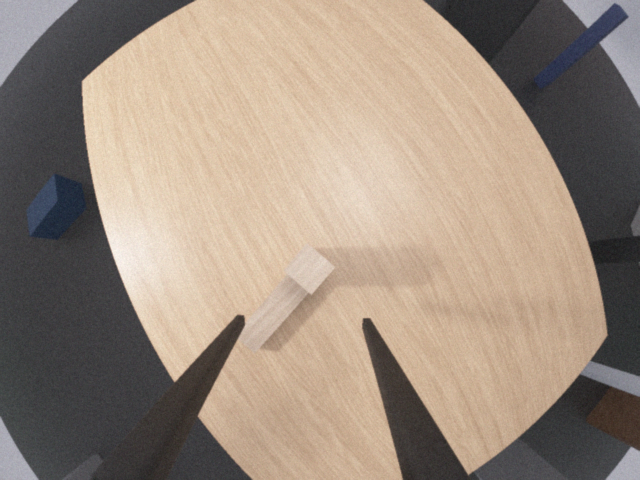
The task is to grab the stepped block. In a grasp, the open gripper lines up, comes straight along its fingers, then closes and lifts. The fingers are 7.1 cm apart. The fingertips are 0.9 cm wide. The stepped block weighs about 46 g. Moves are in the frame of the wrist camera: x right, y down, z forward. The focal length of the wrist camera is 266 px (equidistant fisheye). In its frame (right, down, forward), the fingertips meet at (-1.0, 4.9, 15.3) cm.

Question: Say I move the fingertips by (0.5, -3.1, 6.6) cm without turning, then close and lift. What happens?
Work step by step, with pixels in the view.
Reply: Open fingertips: (270, 260) and (355, 262)
Their height above the table: 3.0 cm
Way in: clear.
The fingers overlap it by 4.4 cm from their tips.
Width at the pads: 3.4 cm
Once gripped, the pads press on it head-on.
Weight: about 46 g
Center of mass: (293, 288)
The pads can hold that.
Answer: It's held firmly, and lifts cleanly.
